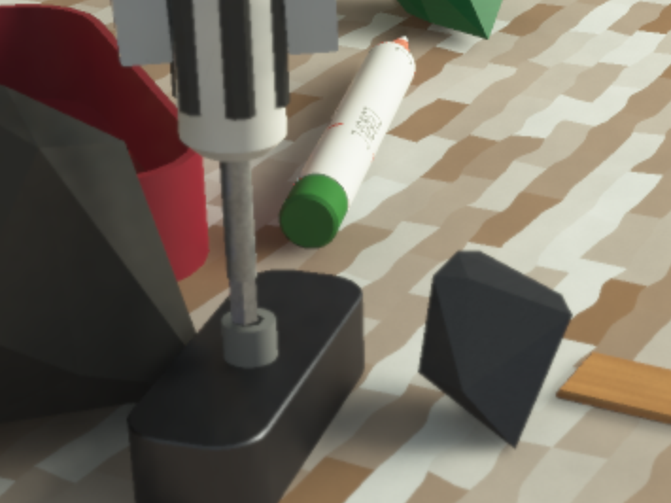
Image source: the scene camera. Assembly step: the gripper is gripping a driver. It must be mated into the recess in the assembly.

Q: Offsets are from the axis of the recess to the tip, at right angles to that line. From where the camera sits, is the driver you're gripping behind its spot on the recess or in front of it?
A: In front
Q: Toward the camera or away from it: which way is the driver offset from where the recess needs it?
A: Toward
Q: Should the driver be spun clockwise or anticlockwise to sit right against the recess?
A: clockwise
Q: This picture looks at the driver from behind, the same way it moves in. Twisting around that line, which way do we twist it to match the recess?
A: Clockwise.
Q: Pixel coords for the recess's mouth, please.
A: (248,319)
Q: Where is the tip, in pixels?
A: (244,319)
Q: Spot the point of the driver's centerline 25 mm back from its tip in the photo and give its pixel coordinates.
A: (237,207)
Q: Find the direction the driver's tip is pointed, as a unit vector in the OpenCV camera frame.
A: [-0.03, 0.86, 0.50]
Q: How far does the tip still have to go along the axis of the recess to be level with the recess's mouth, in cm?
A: 0.12 cm
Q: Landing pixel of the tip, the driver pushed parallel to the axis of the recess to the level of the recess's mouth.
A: (244,325)
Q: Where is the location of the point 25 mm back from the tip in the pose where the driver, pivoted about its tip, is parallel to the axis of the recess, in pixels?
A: (237,207)
